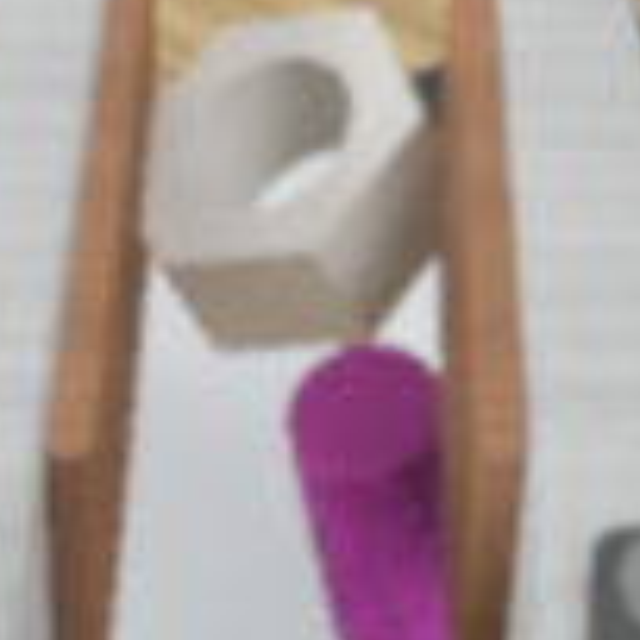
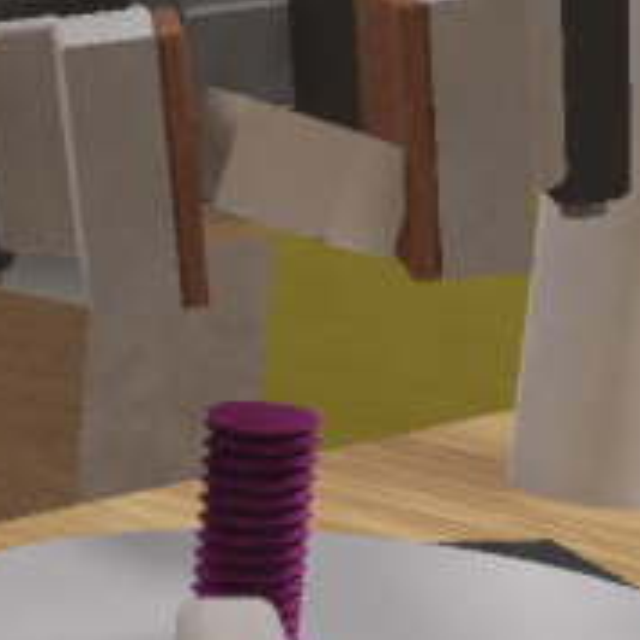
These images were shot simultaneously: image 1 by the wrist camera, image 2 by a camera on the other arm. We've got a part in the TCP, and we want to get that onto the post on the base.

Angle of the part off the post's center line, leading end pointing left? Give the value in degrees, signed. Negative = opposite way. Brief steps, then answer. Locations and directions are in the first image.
Leading end at (325, 225)
10 mm back along its center line: (255, 114)
If it were straight, that would be at (298, 98)
The difference has a component of 45.3 px left
At about 18.62 px/mm, that's 45.3 / 18.62 = 2.4 mm
Its rear end leans asin(2.4 / 10) = 14° that way, so its leading end points right
Answer: -14

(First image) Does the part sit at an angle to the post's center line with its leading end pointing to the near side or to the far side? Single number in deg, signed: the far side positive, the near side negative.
1
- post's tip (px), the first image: (363, 404)
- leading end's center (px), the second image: (281, 224)
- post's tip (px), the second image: (263, 412)
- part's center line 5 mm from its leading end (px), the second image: (301, 164)
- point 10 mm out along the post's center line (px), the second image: (274, 292)
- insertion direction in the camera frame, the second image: [-0.06, 0.94, 0.33]
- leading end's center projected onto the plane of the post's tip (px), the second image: (264, 412)
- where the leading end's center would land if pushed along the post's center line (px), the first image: (362, 404)

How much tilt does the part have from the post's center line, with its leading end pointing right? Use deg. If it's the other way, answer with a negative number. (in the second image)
-13

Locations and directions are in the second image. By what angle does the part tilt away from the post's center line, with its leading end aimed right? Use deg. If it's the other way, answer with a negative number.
-13

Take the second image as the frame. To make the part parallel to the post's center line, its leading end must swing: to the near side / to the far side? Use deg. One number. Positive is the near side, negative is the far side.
-4

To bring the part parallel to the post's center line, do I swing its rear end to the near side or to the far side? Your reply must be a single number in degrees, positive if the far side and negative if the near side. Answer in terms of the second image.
-4
